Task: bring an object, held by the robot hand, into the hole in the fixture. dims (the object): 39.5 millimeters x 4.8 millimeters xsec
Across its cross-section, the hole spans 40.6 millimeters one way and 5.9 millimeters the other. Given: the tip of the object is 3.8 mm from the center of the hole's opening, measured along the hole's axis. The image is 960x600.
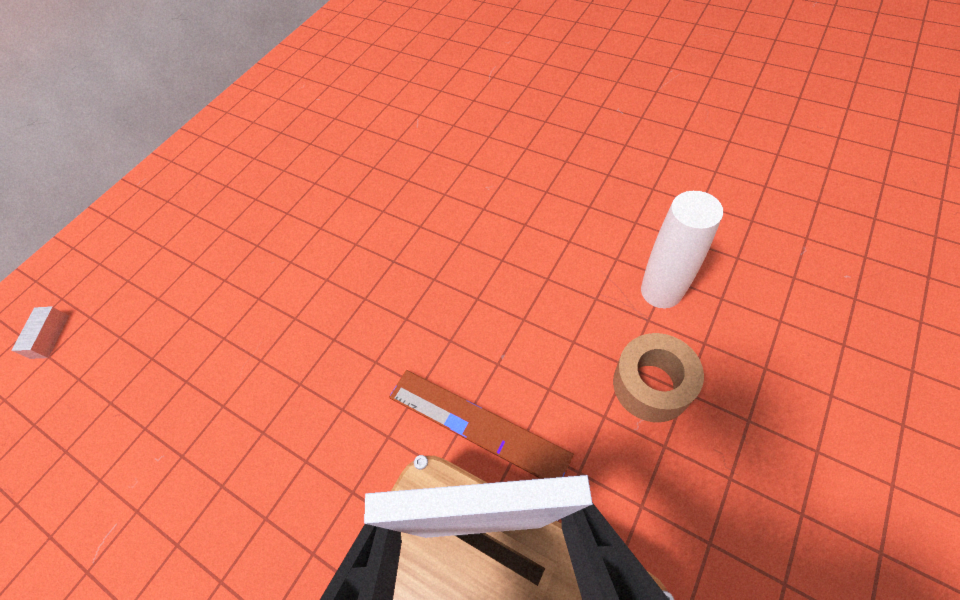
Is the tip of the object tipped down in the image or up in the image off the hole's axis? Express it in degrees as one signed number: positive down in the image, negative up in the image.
-3
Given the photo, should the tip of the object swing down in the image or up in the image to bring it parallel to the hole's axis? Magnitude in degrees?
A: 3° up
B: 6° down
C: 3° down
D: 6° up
C
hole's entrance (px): (488, 545)
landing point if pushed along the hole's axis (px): (483, 526)
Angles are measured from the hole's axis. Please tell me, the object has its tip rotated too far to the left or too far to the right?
Too far to the left.
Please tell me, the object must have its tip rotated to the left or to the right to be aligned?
To the right.
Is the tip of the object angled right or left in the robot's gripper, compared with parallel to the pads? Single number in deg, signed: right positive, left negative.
0
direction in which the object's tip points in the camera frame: [0.01, 0.46, 0.89]
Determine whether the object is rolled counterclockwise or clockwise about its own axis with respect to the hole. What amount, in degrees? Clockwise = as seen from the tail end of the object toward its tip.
33° counterclockwise
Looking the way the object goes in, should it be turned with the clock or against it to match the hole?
With it
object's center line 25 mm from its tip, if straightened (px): (474, 517)
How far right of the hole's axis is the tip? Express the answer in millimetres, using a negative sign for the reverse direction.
-1.7
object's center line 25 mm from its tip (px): (481, 521)
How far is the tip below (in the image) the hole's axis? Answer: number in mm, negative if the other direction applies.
-5.9
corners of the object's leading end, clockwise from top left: (425, 522), (537, 513), (539, 528), (425, 537)
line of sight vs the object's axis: 3°
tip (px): (482, 525)
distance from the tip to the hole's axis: 6.1 mm
